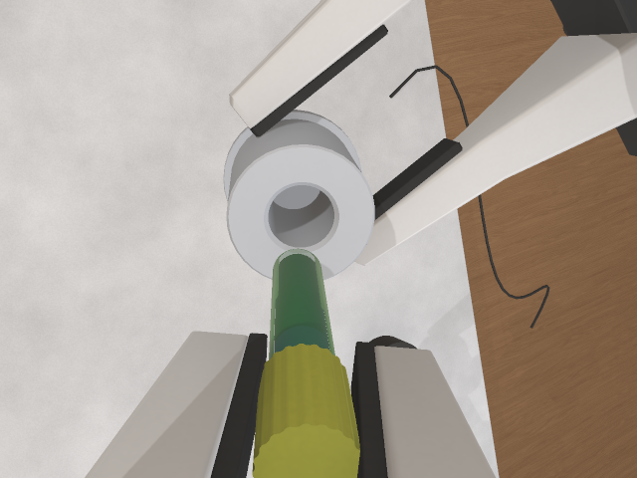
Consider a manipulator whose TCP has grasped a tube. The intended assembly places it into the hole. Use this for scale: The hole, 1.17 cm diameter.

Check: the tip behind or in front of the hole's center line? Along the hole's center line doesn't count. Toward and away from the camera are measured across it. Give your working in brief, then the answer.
Tip at (297, 269), hole at (301, 218)
Gap along the axis ≈ 5.5 mm
Pushed straight in, it lands at (294, 256)
Its miss has a component of 35.5 px away from the viewer
Scale that way ≈ 5.25 px/mm
Offset = 35.5 / 5.25 = 6.8 mm
Final answer: behind

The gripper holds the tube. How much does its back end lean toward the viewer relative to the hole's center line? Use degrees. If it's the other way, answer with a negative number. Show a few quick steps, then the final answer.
If it were straight, the tube would be seen about 26° from end-on
It's seen about 22° from end-on
Its back end leans 26 - 22 = 4° toward the viewer, so its tip points away from the viewer
Final answer: +4
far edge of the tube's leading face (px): (300, 288)
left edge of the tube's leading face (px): (275, 273)
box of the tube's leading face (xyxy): [275, 248, 318, 289]
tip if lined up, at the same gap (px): (304, 230)
